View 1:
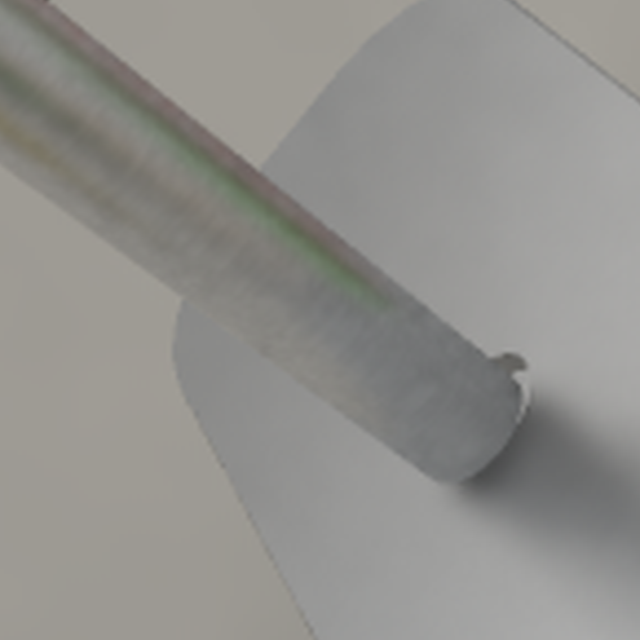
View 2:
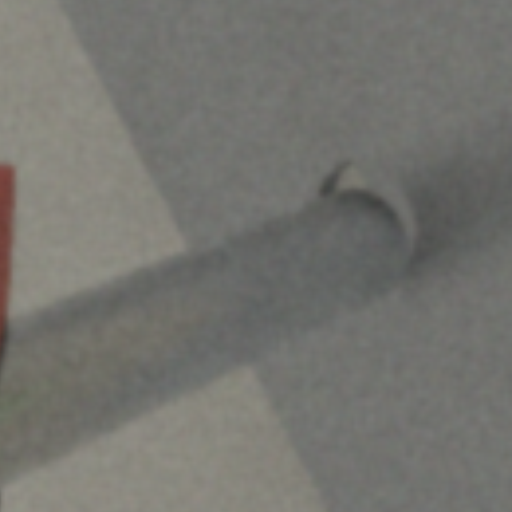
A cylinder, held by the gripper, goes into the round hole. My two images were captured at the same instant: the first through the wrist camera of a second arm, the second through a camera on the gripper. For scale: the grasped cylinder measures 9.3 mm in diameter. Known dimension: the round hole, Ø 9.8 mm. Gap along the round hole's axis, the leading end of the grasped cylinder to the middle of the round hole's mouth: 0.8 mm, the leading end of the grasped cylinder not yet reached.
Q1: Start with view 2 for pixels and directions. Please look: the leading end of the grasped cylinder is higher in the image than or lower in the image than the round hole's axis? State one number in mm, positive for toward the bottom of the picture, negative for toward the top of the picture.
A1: 1.6
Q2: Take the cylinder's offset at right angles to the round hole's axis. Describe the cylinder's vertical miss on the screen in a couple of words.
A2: Too far down
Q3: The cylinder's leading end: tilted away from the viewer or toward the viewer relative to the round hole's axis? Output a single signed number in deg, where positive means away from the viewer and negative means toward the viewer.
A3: 4
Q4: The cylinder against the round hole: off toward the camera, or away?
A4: away
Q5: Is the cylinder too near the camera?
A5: No
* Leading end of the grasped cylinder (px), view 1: [471, 427]
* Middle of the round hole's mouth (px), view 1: [481, 412]
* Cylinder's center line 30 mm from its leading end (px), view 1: [146, 177]
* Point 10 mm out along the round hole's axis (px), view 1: [376, 343]
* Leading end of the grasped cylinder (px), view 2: [359, 244]
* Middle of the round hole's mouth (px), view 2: [364, 220]
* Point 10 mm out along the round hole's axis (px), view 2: [283, 251]
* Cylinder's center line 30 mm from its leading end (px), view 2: [108, 355]
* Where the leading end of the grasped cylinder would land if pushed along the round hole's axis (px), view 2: [365, 241]
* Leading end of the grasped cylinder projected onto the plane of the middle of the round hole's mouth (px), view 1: [479, 432]
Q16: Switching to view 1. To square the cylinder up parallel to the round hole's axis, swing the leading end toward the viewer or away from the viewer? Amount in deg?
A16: Toward, 3°
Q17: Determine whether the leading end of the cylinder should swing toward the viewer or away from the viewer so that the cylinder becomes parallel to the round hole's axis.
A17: Toward
